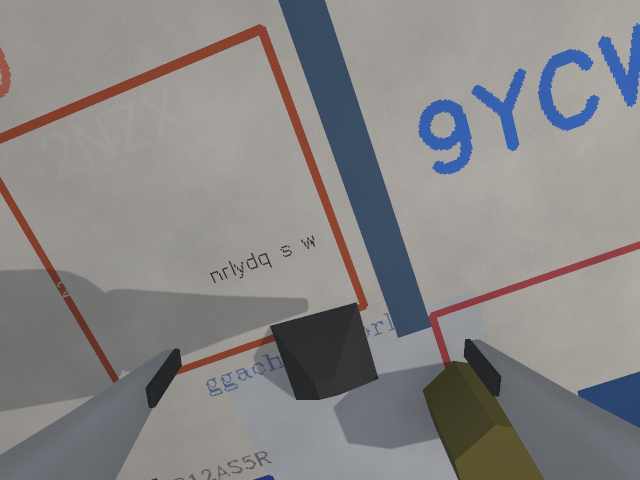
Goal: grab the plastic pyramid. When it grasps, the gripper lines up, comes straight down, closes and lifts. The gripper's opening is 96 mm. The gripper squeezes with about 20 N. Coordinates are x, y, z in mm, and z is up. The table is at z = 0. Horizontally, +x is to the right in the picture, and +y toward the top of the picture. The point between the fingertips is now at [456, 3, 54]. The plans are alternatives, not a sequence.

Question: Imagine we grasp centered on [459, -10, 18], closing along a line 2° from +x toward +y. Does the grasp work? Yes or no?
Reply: No

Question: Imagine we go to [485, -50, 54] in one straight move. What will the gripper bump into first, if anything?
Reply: Nothing
